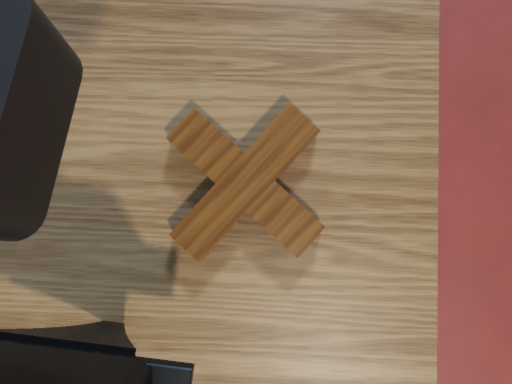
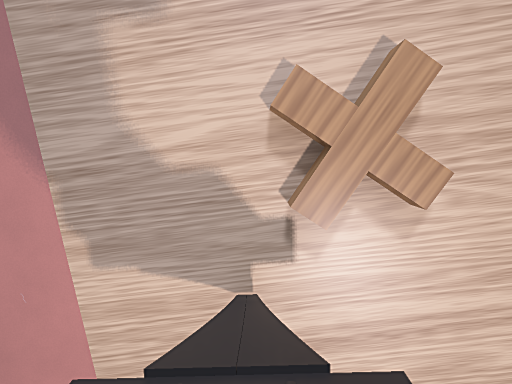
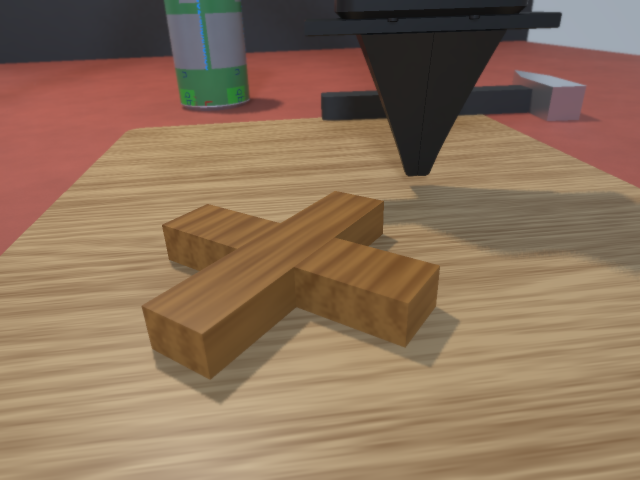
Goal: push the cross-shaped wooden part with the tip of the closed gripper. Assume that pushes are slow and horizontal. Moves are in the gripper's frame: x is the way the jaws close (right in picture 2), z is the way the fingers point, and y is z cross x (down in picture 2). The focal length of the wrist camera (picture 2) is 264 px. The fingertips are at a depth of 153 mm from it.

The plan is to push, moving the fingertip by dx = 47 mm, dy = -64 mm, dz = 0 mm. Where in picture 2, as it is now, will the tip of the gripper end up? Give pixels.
(327, 185)

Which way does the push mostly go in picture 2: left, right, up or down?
up

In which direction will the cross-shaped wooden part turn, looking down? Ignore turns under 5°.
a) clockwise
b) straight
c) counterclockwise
b

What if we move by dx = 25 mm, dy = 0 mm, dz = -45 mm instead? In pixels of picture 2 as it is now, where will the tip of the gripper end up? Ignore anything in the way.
(302, 355)
